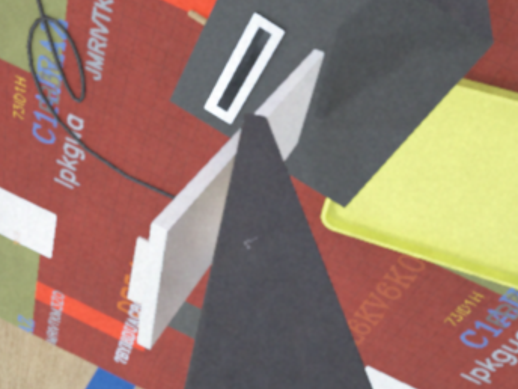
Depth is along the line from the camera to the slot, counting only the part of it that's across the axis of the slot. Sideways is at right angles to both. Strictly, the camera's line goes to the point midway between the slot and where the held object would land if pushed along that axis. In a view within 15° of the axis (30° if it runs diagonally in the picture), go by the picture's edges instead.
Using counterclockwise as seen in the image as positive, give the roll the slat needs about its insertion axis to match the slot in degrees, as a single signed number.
-16
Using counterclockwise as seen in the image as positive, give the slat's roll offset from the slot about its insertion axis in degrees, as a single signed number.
16
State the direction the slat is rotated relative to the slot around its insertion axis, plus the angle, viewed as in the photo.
counterclockwise, 16°
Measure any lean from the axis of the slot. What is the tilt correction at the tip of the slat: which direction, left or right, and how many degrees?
Left, 7°
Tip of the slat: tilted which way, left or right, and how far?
7° to the right
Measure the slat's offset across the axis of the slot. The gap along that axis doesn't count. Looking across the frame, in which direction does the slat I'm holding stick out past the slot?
To the right.
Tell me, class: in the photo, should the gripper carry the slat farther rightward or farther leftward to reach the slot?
It should carry it farther leftward.
